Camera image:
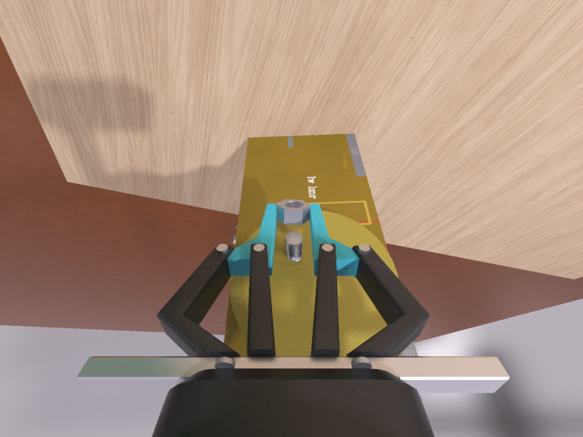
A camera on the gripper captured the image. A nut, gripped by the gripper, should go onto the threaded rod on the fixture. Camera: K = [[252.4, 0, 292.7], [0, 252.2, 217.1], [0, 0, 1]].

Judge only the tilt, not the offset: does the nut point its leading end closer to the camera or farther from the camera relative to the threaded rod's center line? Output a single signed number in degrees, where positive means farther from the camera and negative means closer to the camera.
-31

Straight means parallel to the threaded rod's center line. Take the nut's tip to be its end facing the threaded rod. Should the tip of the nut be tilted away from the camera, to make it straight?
Yes

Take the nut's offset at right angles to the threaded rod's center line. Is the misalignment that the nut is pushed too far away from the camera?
Yes

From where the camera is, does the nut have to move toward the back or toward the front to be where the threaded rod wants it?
front
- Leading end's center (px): (292, 219)
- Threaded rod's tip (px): (294, 237)
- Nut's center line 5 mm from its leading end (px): (293, 210)
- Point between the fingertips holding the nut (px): (293, 211)
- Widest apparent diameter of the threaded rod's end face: 17 px
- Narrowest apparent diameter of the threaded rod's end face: 14 px
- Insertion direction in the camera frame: [0.02, 0.59, 0.81]
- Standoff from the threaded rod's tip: 12 mm
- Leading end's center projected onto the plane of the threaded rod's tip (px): (293, 231)
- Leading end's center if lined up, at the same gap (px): (293, 225)
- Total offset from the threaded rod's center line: 4 mm
